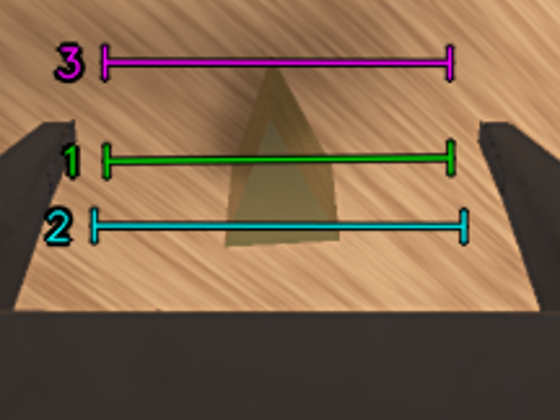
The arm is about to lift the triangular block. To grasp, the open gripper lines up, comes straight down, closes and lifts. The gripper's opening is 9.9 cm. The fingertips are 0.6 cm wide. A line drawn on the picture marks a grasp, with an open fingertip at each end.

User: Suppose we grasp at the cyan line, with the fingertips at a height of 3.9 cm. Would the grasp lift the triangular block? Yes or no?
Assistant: No
